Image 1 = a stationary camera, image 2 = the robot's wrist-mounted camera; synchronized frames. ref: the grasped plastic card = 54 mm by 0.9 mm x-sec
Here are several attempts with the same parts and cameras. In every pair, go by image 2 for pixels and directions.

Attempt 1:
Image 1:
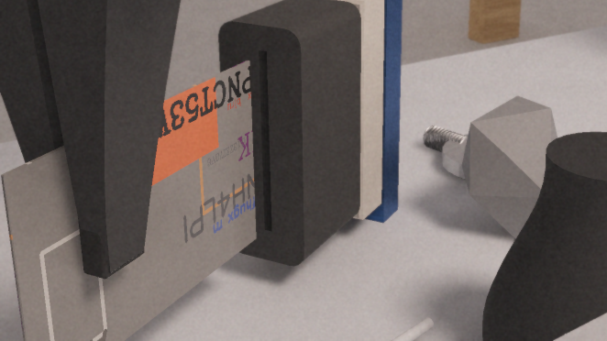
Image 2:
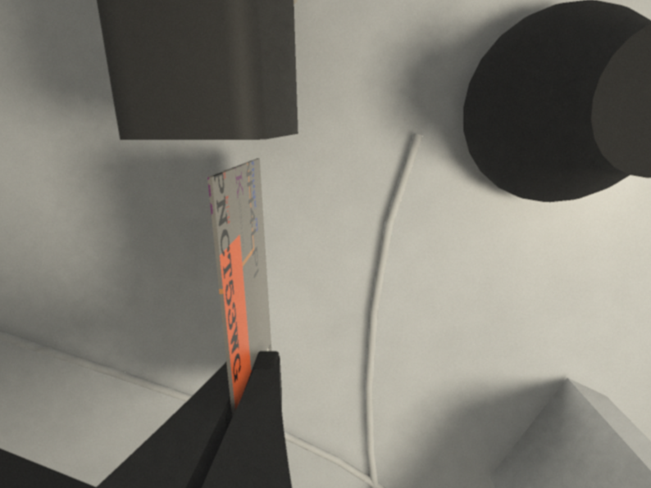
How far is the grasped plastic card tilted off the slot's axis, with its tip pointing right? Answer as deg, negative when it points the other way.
0.0
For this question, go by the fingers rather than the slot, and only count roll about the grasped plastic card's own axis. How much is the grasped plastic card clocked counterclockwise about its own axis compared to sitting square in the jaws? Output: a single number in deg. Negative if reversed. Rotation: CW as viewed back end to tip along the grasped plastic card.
0.0
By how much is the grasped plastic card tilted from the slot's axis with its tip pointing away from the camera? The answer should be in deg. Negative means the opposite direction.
0.0
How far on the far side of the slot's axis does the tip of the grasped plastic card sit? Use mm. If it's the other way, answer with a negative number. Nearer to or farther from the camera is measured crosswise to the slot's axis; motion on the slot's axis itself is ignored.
0.0
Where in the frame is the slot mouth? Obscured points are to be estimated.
[237, 136]
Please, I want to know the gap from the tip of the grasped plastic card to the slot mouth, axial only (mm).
7.0 mm

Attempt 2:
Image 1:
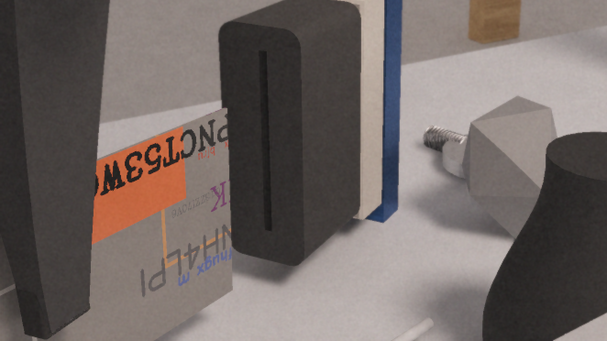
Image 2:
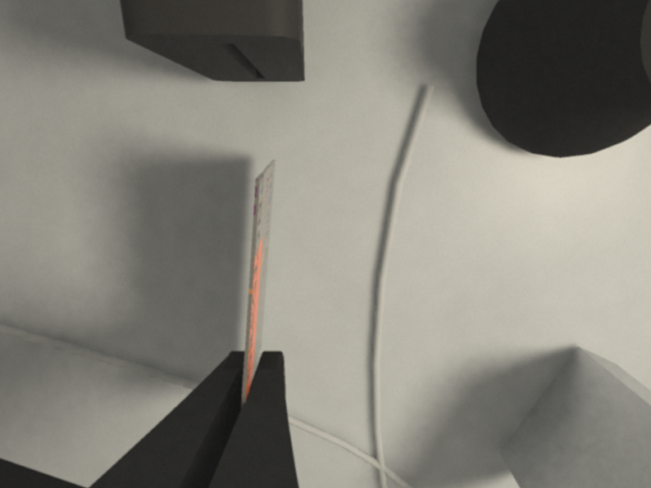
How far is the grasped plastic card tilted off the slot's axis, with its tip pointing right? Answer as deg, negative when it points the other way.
7.5
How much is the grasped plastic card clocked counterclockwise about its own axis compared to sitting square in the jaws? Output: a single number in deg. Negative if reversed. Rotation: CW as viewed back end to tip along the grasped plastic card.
-4.8
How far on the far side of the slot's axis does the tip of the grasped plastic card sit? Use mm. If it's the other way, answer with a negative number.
8.0
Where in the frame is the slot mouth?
[247, 65]
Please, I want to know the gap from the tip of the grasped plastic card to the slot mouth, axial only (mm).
22.4 mm
